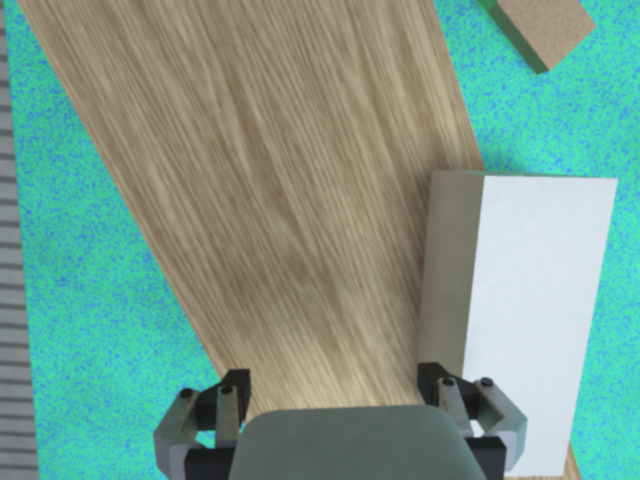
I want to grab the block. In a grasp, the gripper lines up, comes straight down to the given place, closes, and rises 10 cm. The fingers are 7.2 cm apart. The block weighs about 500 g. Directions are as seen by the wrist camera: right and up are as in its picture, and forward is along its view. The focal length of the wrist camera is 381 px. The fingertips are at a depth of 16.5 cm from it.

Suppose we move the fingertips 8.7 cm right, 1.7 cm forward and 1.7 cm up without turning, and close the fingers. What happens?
It's held firmly, and lifts cleanly.

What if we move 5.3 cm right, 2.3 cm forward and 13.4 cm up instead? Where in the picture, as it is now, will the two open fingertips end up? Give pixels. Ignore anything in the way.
(367, 89) and (511, 87)

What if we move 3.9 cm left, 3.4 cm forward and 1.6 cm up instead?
(186, 325) and (325, 321)

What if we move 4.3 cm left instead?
(151, 380) and (319, 374)

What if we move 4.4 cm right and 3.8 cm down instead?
(354, 468) and (519, 461)

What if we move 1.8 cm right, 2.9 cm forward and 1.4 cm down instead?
(296, 386) and (437, 381)

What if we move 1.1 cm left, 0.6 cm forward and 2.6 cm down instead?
(229, 433) and (390, 426)

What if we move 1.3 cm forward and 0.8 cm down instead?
(255, 386) and (410, 381)
